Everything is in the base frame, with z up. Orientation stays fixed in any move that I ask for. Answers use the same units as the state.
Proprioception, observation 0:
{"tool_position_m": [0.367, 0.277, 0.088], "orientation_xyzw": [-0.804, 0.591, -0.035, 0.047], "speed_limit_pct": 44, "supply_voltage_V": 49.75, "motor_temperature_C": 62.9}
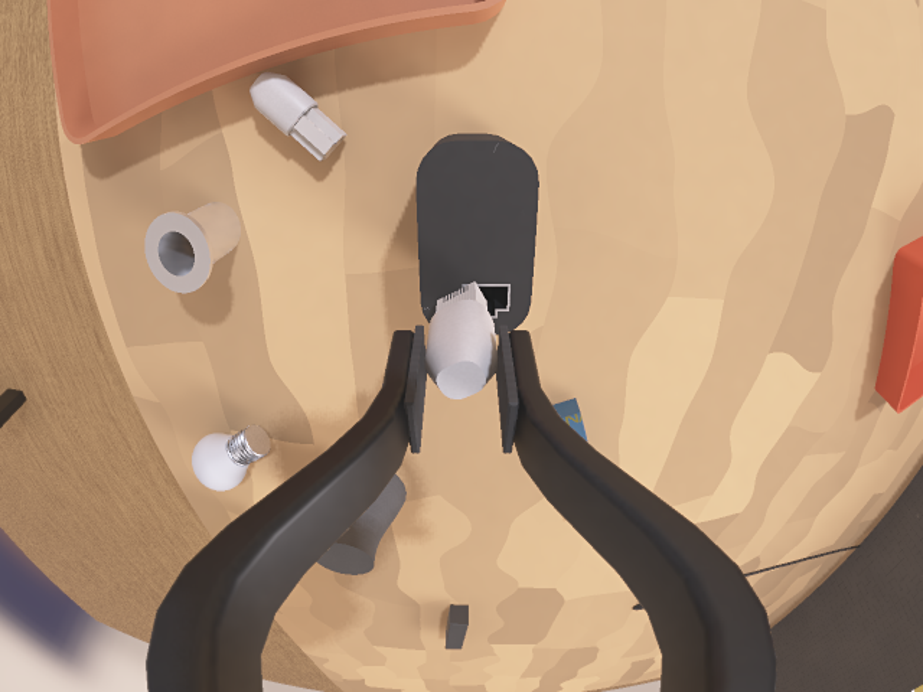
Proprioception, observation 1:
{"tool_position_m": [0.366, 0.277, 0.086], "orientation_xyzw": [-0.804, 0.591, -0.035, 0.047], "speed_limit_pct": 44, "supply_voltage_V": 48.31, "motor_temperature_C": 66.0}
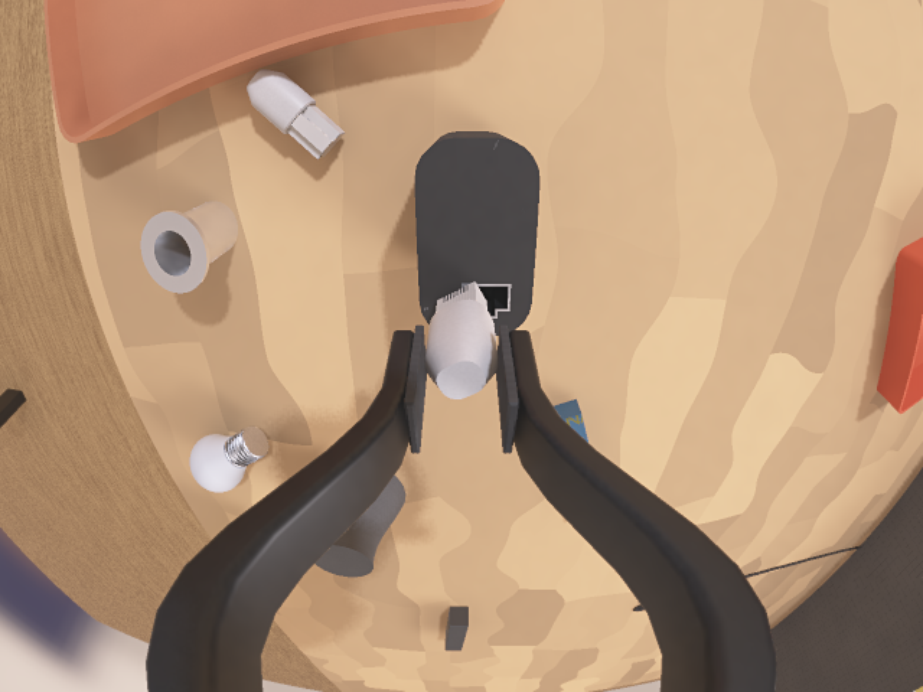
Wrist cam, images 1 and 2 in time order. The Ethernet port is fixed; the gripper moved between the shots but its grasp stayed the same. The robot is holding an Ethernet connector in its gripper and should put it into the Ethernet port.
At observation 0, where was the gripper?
[0.367, 0.277, 0.088]
